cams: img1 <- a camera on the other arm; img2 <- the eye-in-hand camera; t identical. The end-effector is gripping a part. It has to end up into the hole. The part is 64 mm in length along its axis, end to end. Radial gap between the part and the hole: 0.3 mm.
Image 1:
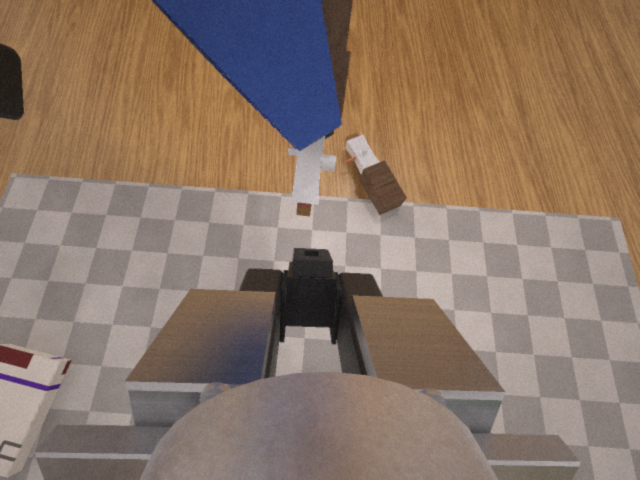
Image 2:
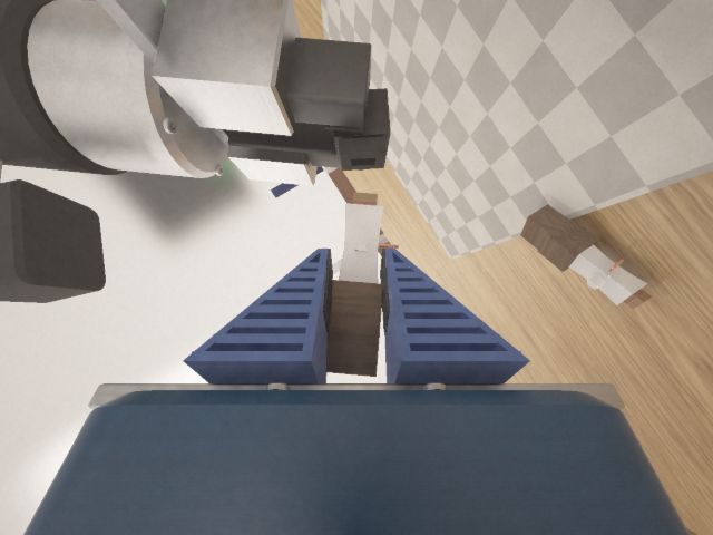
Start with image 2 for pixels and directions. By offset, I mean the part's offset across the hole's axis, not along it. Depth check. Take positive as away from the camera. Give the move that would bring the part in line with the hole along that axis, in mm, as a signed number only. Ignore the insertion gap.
+4
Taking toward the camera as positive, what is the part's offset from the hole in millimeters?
4 mm
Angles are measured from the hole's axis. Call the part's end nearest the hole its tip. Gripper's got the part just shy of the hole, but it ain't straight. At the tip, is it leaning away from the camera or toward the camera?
Toward
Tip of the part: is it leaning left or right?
Right.
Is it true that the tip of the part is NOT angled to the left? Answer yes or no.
yes
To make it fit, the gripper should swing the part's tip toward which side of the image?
Left
